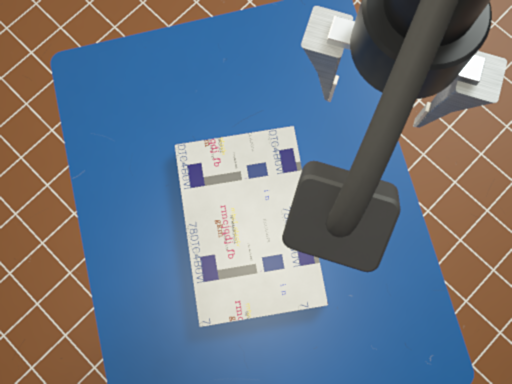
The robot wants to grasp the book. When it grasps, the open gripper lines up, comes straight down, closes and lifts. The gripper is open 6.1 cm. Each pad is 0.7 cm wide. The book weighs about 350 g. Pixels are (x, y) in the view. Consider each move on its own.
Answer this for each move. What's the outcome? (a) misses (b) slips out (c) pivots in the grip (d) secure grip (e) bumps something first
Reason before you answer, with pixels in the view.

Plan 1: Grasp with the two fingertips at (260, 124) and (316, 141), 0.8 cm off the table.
Way in: clear.
The fingers overlap it by 1.2 cm from their tips.
They meet a corner or a slope.
That's too steep for friction to hold.
Answer: b

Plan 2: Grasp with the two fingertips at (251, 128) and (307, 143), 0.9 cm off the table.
Way in: clear.
The fingers overlap it by 1.1 cm from their tips.
They meet a corner or a slope.
That's too steep for friction to hold.
Answer: b
